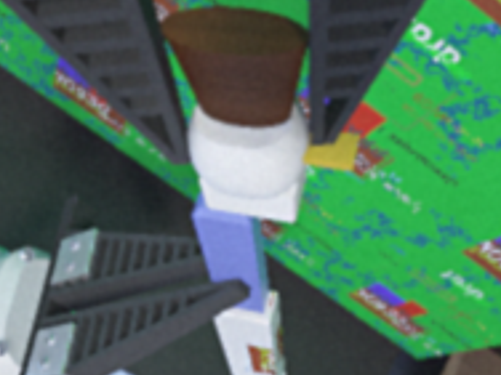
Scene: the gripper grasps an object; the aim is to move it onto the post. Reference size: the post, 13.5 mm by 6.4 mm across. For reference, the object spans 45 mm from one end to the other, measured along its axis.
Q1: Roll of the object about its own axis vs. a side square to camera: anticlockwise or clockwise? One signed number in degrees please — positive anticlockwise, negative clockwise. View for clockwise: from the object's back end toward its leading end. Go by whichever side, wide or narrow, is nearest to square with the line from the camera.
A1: -20.8
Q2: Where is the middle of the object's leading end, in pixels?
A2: (256, 191)
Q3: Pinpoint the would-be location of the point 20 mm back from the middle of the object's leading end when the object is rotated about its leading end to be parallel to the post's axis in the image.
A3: (249, 134)
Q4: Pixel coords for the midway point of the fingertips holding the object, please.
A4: (249, 145)
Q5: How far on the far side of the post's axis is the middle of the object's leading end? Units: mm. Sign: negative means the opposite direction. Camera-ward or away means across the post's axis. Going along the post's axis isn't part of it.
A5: -3
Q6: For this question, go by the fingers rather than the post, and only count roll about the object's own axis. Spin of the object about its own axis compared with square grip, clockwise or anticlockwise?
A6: Clockwise
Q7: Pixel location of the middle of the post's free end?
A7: (224, 204)
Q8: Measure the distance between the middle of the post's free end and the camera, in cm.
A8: 15.0 cm
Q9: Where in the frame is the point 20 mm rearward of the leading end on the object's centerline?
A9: (248, 133)
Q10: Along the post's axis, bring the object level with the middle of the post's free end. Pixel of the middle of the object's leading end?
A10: (258, 208)
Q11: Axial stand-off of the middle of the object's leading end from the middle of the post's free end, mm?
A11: 7 mm
